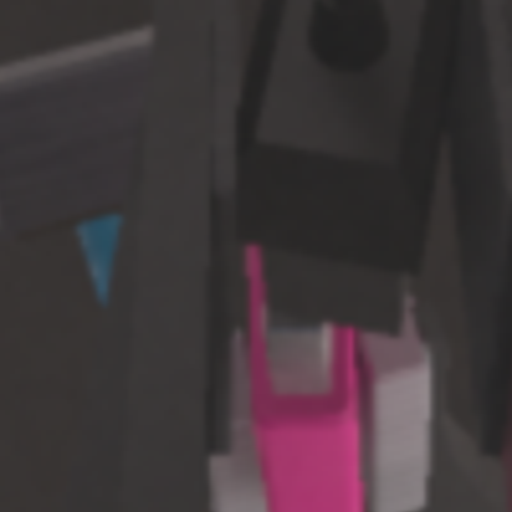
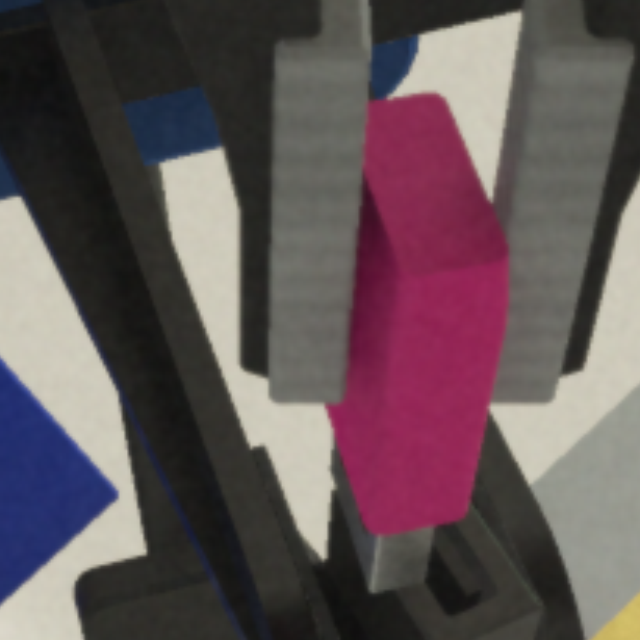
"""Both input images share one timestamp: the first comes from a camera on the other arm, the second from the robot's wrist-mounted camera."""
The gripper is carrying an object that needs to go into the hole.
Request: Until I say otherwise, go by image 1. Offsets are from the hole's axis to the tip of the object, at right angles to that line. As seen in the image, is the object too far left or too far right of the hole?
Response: Too far left
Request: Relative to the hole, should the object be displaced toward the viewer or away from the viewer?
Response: Away from the viewer
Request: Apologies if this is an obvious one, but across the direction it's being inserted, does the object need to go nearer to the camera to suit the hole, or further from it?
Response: further
